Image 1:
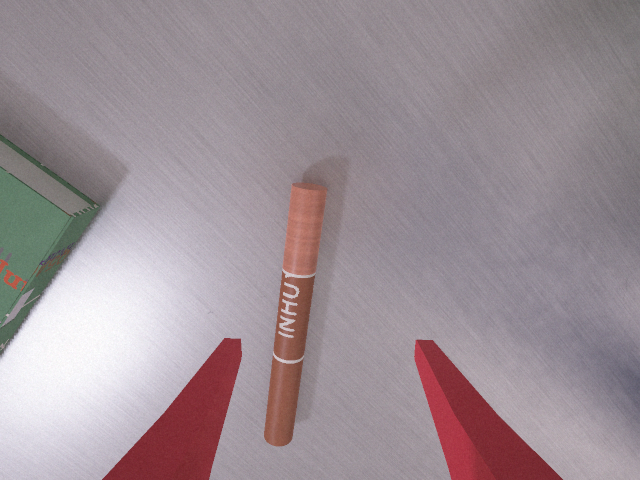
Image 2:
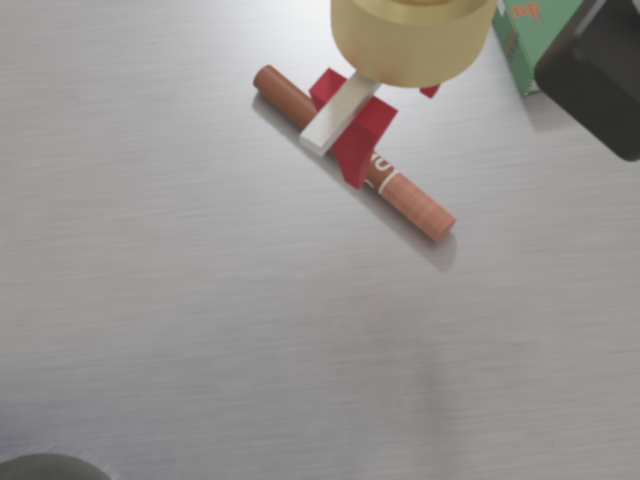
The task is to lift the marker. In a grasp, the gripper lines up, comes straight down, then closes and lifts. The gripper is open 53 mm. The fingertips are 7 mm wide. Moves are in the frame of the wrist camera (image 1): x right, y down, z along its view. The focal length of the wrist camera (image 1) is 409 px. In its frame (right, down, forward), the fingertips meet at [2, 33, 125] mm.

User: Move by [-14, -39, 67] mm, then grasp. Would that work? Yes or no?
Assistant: Yes
